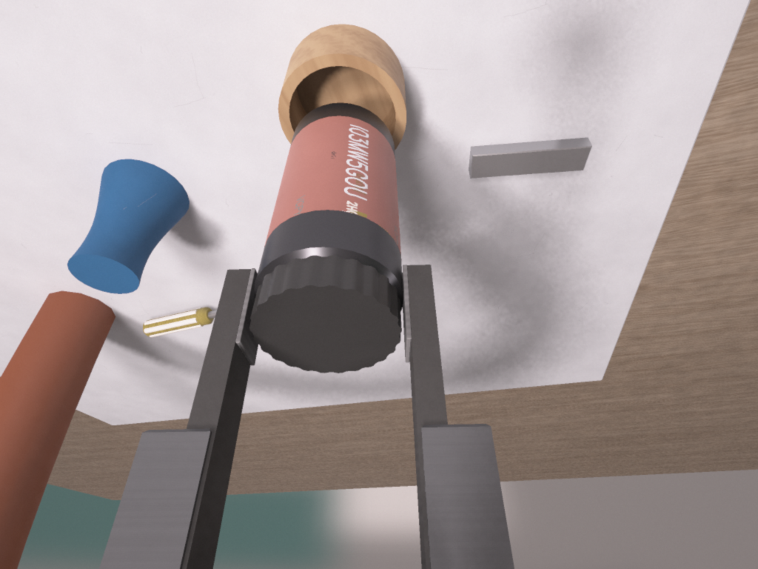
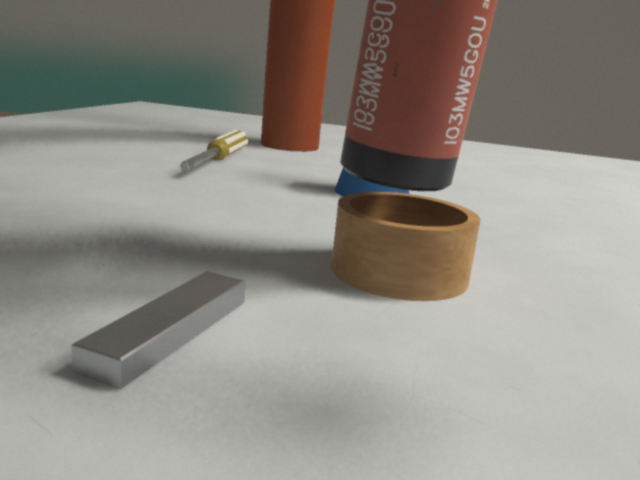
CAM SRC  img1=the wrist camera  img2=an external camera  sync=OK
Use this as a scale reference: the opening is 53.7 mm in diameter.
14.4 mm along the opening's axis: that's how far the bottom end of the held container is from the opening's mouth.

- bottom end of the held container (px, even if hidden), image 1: (343, 151)
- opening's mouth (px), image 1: (342, 120)
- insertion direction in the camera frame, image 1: [0.01, -0.80, 0.60]
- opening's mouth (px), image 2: (408, 209)
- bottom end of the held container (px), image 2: (394, 175)
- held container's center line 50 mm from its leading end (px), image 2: (419, 61)
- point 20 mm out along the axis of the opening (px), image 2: (414, 165)
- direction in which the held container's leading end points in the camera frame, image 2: [-0.16, 0.92, 0.35]
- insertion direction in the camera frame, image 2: [-0.09, 0.95, 0.31]
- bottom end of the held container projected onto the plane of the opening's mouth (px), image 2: (390, 205)
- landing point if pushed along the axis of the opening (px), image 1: (345, 134)

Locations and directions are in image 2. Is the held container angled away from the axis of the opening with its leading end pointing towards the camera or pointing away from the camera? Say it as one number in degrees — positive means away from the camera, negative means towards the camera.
2.3

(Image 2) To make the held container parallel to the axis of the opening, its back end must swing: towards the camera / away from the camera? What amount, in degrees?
away, 2.3°

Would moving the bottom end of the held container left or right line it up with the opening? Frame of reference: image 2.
right

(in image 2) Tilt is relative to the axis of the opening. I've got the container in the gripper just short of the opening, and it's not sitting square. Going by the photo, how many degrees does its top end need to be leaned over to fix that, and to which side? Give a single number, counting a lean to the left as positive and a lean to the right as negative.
4.3°

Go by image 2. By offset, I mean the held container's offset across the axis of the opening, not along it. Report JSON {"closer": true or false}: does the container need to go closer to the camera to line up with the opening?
{"closer": true}

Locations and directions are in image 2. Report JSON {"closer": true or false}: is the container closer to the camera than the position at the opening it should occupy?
{"closer": false}
